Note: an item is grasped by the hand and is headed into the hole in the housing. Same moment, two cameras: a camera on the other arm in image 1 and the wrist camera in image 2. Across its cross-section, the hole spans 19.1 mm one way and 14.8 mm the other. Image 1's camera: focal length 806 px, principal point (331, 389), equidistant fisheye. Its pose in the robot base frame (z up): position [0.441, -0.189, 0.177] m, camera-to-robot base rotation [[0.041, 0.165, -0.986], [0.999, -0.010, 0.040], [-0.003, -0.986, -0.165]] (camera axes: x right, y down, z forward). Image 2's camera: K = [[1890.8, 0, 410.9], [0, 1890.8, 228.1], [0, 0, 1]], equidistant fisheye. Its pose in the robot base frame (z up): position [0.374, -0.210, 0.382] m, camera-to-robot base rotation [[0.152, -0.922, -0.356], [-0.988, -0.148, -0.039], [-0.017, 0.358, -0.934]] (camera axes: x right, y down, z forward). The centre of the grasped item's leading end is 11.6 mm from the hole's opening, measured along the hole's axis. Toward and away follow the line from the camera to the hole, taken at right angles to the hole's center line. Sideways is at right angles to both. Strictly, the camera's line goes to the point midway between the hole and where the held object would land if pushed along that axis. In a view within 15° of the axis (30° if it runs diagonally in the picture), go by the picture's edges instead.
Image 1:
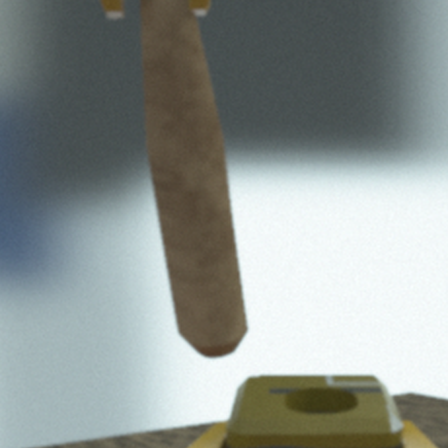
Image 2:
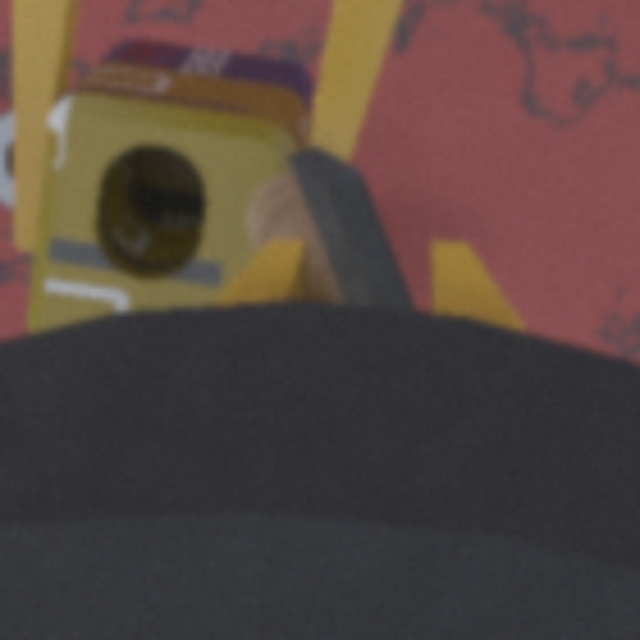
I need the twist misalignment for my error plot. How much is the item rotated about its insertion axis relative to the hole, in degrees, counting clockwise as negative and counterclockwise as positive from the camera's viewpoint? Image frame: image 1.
30°
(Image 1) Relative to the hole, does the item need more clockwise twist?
Yes.
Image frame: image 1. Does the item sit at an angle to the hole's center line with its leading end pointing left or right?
right
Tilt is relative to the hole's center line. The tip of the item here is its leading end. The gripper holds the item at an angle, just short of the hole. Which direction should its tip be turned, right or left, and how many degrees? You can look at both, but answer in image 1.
Left, 6 degrees
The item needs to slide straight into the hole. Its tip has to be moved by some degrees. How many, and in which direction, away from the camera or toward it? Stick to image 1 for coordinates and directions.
11 degrees, toward the camera.
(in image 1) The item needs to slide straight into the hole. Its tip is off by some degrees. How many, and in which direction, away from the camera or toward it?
11 degrees, away from the camera.
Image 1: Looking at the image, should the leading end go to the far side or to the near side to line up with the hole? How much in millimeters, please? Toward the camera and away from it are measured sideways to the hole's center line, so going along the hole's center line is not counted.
far side, 2.8 mm
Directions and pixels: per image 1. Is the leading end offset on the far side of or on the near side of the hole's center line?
near side
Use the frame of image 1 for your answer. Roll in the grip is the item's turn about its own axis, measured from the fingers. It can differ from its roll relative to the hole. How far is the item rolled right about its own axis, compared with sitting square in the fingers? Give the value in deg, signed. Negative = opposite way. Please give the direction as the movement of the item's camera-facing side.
22
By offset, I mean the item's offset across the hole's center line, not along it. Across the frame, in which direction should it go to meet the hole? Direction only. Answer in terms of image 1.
right
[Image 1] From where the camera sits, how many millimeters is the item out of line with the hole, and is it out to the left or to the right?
20.6 mm, to the left
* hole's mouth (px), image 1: (320, 400)
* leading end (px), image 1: (215, 349)
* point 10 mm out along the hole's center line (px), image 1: (320, 351)
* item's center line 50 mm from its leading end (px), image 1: (177, 91)
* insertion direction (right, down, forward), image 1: [0.00, 0.96, 0.27]
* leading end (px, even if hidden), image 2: (300, 232)
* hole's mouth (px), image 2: (150, 213)
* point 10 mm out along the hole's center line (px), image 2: (139, 232)
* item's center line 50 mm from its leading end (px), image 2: (334, 274)
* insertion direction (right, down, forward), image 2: [0.00, -0.25, 0.97]
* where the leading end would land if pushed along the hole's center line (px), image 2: (305, 210)
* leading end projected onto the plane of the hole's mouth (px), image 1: (217, 406)
